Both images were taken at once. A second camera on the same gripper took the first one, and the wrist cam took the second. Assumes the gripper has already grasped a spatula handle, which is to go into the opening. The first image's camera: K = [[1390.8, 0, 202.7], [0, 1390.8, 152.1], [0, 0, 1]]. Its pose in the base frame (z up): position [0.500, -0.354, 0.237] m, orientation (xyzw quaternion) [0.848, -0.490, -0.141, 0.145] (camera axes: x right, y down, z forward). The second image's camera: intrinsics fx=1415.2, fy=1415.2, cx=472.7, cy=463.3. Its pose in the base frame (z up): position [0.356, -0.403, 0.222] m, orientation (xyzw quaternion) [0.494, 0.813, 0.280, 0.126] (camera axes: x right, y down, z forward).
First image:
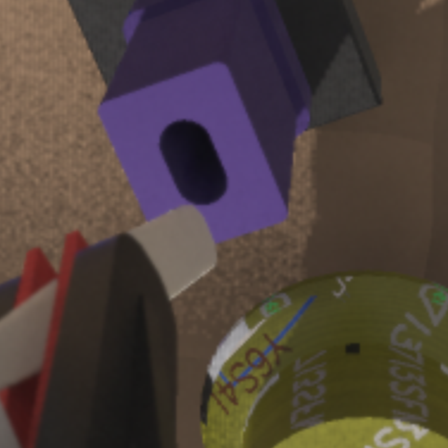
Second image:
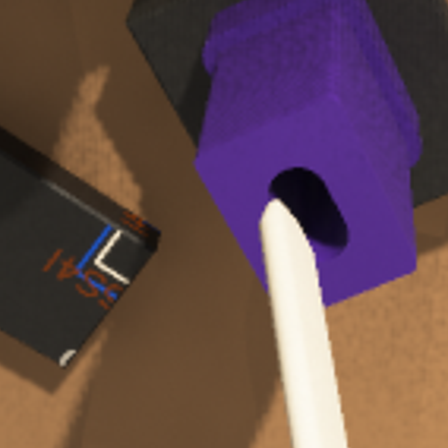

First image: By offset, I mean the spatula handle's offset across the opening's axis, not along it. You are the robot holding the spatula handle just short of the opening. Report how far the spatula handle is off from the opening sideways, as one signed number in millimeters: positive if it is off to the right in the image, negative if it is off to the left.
+3.4 mm
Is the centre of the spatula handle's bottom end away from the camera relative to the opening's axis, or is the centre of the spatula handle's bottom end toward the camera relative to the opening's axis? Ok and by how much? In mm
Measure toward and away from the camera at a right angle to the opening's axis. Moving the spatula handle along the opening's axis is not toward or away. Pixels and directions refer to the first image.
Away, 4.5 mm
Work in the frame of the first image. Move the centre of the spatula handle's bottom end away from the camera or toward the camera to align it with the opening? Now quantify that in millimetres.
Toward, 4.5 mm
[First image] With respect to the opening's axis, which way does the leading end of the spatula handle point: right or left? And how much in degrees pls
Right, 11°
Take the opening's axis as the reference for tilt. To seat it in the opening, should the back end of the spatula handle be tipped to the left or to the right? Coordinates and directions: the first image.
right
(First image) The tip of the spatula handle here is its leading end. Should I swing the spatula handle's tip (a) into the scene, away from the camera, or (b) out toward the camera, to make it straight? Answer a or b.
b
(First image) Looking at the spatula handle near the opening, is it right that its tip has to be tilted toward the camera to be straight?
Yes
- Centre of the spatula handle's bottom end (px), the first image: (202, 233)
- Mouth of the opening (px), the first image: (193, 163)
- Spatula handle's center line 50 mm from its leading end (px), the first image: (90, 301)
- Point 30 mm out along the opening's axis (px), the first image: (166, 264)
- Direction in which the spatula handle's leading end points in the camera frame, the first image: [0.21, -0.07, 0.97]
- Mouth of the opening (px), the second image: (308, 215)
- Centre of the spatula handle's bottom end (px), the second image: (282, 216)
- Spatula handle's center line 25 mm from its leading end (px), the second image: (309, 384)
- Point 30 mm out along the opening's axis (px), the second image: (302, 341)
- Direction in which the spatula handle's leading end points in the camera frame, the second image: [-0.19, -0.79, 0.58]
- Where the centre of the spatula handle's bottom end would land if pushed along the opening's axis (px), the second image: (286, 176)
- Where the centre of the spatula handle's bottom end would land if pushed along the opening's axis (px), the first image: (210, 198)
